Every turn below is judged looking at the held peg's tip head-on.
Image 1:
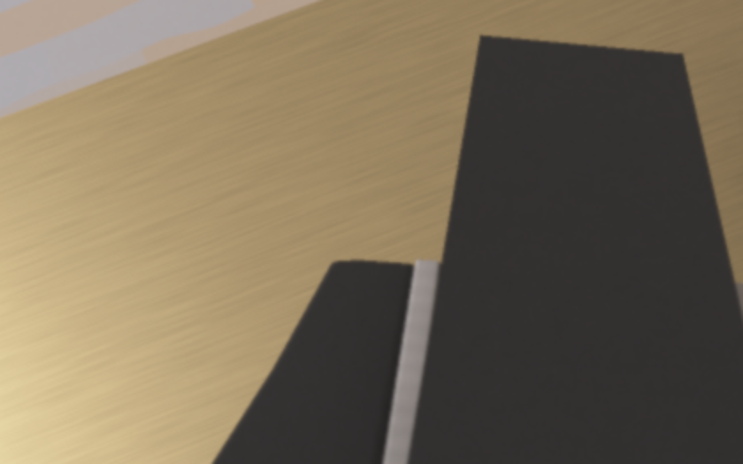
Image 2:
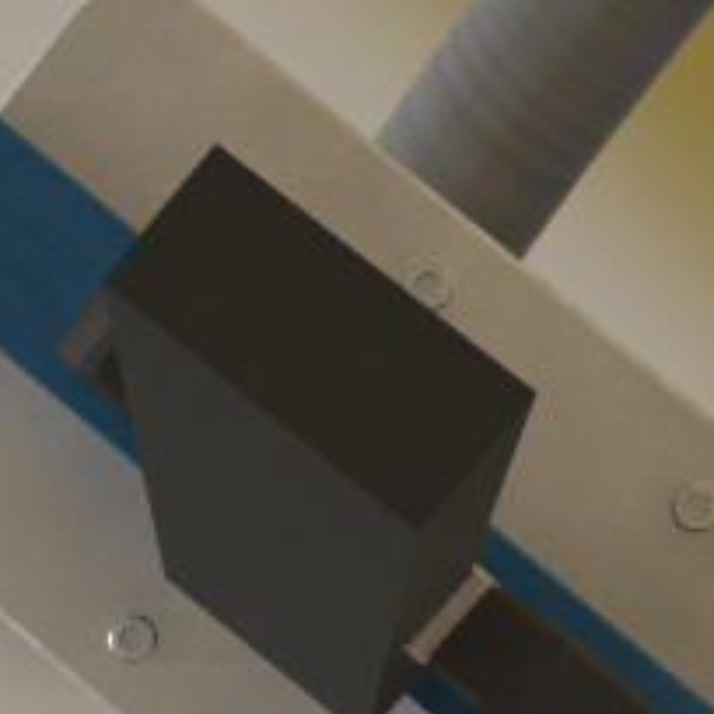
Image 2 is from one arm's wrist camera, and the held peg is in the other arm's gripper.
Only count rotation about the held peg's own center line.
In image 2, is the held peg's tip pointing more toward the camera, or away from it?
Toward
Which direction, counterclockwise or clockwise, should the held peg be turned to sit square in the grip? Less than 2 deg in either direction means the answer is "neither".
neither
